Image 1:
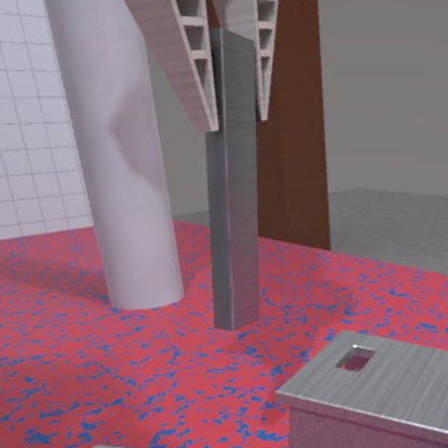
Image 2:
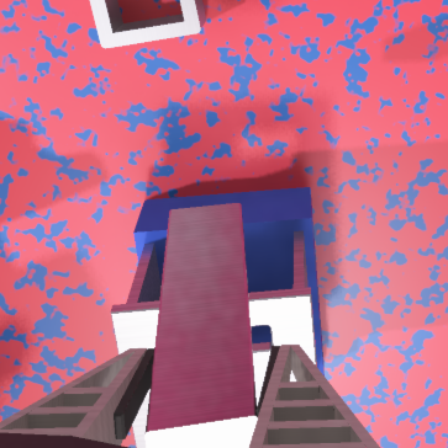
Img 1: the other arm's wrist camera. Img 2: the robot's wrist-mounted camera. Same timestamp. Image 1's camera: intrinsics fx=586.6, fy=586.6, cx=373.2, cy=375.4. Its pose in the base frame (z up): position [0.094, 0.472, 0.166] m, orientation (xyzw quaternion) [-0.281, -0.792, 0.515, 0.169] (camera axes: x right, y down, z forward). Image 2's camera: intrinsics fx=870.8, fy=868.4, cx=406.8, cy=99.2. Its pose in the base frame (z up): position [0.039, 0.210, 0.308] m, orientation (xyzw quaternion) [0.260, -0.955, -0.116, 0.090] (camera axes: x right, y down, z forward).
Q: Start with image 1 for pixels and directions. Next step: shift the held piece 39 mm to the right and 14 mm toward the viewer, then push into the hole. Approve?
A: Not yet. Swing the held piece's back end 6.7° toward the viewer, pivoting on its leading end. Then make that move, and push it straight in.
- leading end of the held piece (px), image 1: (237, 323)
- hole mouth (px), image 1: (356, 357)
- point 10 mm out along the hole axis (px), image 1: (358, 329)
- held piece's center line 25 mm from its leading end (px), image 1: (235, 247)
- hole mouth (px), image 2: (237, 340)
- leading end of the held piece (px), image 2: (206, 219)
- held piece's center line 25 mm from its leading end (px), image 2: (206, 266)
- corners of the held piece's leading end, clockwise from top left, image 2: (169, 209), (241, 202), (243, 228), (172, 236)
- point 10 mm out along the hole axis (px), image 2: (234, 364)
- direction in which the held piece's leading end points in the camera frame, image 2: [-0.21, -0.30, 0.93]
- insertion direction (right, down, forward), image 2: [-0.12, -0.37, 0.92]
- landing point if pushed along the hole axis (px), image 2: (208, 210)
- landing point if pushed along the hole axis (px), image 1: (237, 336)
